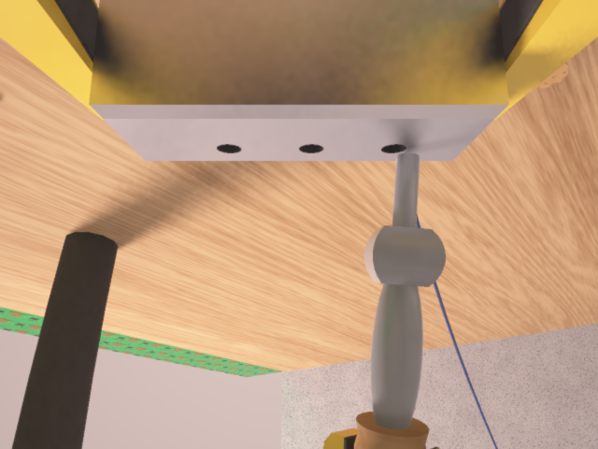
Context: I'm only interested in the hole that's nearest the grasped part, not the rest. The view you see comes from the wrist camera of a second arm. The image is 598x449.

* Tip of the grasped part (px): (408, 155)
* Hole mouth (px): (393, 148)
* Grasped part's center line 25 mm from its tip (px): (399, 293)
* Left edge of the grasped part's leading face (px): (396, 155)
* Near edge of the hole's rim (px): (393, 144)
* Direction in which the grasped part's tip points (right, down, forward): [0.08, -0.99, 0.10]
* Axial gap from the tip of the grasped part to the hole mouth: 1 mm
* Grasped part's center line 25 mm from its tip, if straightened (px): (415, 294)
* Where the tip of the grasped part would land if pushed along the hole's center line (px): (408, 150)
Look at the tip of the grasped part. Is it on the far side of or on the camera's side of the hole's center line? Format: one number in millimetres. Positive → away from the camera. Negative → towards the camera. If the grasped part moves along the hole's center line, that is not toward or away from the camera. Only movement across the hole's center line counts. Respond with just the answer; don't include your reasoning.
2
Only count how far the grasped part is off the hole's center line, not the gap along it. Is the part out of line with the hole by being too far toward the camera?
No
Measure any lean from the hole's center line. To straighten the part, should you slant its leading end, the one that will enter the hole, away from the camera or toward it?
away
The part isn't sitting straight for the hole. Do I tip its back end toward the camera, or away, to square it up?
Toward
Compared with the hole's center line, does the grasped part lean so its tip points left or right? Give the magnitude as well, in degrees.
6 deg right
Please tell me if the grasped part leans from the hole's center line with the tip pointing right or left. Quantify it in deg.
6 deg right
